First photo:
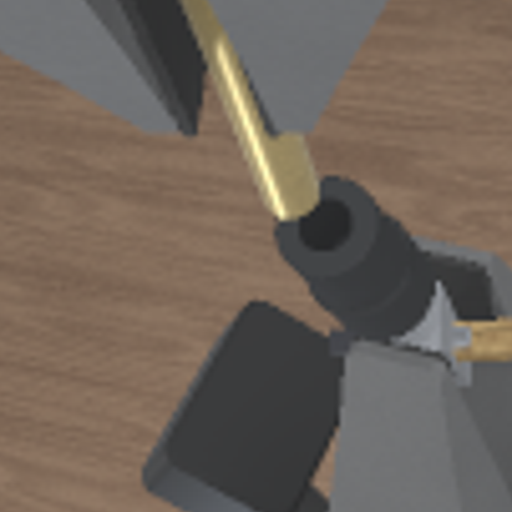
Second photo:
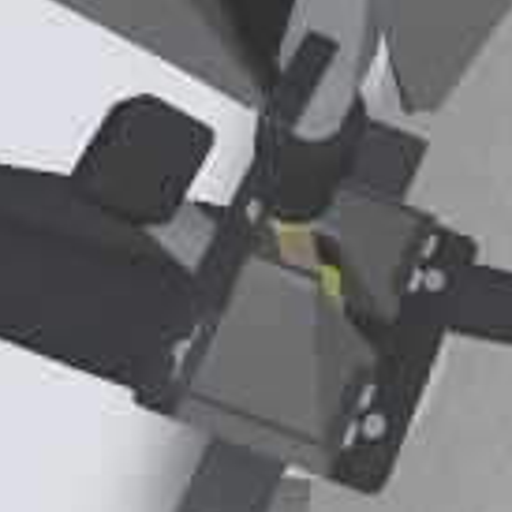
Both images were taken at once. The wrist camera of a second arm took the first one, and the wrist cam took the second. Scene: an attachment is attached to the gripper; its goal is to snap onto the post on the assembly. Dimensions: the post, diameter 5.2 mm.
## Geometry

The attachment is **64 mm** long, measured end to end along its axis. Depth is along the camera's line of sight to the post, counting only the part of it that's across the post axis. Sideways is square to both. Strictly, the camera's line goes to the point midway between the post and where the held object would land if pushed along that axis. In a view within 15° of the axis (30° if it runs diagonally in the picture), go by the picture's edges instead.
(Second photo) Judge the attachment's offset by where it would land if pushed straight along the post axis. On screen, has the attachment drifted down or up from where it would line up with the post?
Up
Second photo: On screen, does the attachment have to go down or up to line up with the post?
Down
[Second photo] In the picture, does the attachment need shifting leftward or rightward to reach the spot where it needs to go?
It needs shifting leftward.
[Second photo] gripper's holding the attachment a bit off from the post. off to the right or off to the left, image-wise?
to the right
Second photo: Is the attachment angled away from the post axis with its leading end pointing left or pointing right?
Left
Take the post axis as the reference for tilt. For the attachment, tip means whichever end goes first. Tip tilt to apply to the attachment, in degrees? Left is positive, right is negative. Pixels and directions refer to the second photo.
-7.5°
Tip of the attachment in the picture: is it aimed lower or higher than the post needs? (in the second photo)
lower
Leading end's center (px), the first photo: (325, 225)
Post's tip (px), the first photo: (291, 193)
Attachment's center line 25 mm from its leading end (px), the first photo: (387, 293)
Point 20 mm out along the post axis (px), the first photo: (321, 273)
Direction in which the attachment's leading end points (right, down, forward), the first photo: [-0.15, -0.44, -0.89]
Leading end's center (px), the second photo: (295, 186)
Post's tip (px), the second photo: (288, 213)
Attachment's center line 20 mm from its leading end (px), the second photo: (310, 125)
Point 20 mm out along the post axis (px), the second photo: (277, 174)
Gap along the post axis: 9.5 mm
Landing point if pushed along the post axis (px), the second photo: (300, 204)
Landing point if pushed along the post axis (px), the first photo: (311, 184)
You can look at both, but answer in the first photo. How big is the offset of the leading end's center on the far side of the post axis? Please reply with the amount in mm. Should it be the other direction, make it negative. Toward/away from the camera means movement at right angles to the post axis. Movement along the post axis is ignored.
0.2
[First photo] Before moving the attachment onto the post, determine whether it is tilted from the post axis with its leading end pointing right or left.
Left
